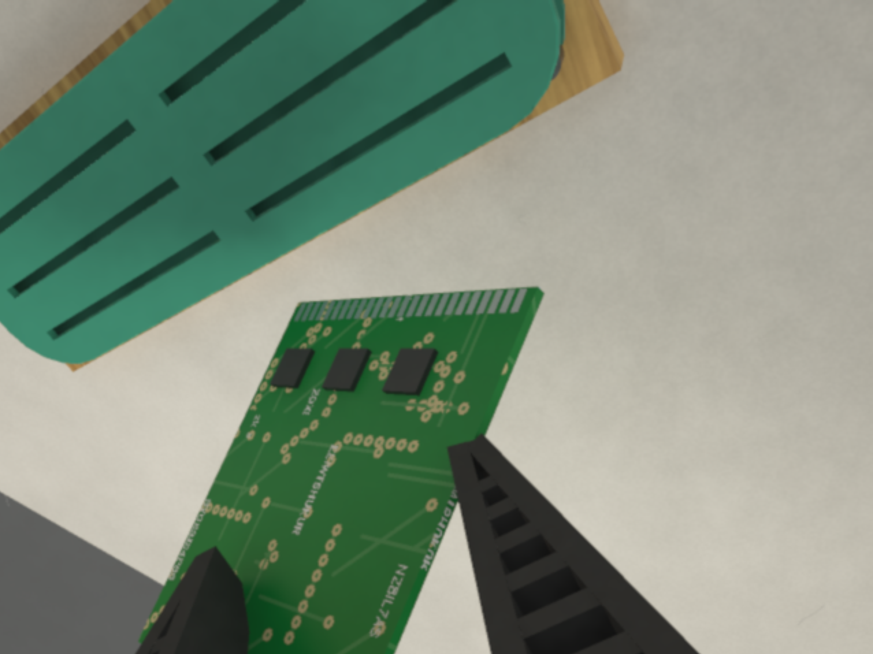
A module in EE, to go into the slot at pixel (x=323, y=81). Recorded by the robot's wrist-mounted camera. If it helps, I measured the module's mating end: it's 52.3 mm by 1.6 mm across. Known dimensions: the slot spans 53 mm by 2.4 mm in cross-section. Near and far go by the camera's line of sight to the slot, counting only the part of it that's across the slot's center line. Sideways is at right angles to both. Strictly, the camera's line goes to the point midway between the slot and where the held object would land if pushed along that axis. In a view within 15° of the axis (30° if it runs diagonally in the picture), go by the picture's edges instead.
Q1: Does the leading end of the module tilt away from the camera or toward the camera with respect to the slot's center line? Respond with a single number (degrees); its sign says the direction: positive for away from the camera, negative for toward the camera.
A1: -31
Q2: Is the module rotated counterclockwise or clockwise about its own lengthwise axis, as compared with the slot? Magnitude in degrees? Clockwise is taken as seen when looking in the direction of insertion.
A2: 1 degree clockwise
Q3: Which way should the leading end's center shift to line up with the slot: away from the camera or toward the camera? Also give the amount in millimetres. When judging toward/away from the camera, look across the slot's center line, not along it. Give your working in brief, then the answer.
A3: Leading end at [404, 297], slot at [323, 81]
Gap along the axis ≈ 22.4 mm
Pushed straight in, it lands at [436, 226]
Its miss has a component of 56.9 px away from the camera
Scale that way ≈ 5.71 px/mm
Offset = 56.9 / 5.71 = 10.0 mm
So: 10.0 mm toward
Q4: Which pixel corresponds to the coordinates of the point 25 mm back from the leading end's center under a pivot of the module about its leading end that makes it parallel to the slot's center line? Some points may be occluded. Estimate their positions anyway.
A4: [359, 397]
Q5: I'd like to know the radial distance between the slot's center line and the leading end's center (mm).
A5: 29.3
